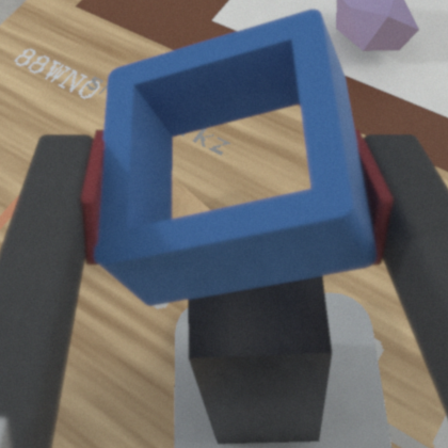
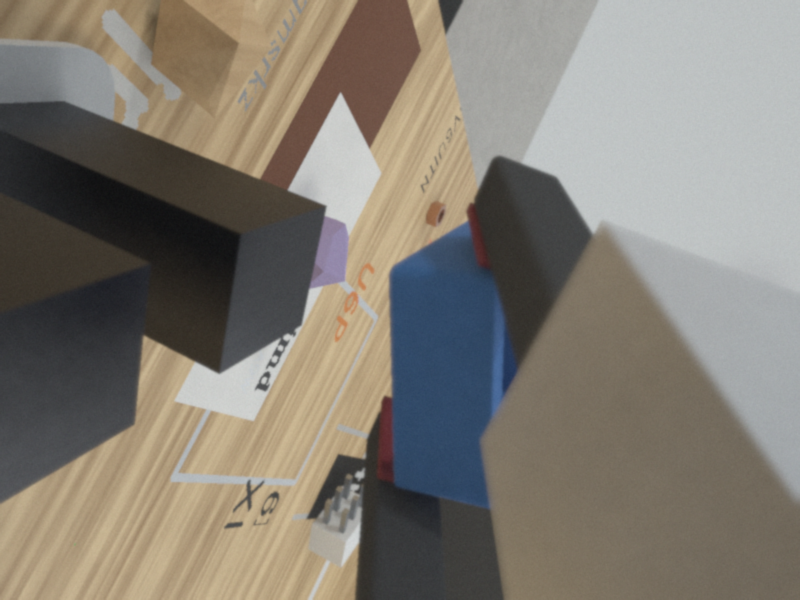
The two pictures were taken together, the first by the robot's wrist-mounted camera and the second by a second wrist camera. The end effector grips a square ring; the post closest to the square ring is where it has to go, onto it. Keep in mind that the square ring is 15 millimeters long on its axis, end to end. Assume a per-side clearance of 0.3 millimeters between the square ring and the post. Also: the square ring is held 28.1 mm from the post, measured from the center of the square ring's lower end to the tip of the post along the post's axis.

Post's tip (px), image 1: [255, 288]
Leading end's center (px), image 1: [247, 183]
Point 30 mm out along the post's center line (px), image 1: [247, 204]
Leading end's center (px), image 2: [434, 342]
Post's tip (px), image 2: [275, 286]
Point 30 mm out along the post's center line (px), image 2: [434, 357]
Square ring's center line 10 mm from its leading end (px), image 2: [494, 351]
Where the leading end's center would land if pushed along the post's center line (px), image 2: [291, 279]
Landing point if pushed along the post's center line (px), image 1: [254, 264]
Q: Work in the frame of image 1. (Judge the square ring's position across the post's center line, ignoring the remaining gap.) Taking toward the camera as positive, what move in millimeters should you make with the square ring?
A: 5 mm
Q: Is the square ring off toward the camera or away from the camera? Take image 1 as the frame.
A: away from the camera
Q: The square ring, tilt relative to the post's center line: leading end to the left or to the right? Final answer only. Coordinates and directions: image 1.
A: Right
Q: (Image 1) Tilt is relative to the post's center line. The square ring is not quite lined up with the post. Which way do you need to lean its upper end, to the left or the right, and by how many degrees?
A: To the right, 16.5°
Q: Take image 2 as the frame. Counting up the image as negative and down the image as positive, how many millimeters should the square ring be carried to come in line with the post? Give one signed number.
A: +2 mm
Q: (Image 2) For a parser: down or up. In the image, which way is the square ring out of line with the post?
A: up
